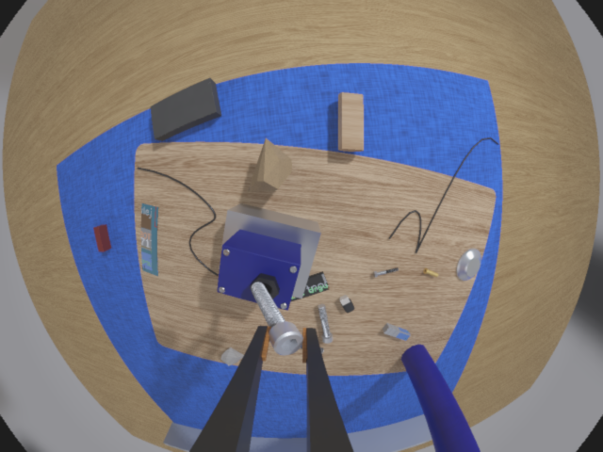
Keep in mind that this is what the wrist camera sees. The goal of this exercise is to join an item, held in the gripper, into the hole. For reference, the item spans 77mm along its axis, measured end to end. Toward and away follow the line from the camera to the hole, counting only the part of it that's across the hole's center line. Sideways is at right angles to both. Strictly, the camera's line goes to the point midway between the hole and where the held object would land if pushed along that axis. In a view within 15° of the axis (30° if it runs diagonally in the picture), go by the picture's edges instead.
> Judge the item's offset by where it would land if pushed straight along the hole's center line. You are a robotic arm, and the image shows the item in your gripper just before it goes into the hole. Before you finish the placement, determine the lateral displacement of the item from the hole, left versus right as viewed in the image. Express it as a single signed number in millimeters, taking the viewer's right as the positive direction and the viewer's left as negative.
-6 mm

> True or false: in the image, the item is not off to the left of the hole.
False

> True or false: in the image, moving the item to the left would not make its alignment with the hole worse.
False

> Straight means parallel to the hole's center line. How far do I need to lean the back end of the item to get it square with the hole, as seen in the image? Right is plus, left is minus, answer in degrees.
-22°

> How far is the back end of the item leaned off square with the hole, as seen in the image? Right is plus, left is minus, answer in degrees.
22°

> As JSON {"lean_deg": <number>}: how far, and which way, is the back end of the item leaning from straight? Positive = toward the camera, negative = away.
{"lean_deg": 10}

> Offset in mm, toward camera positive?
5 mm
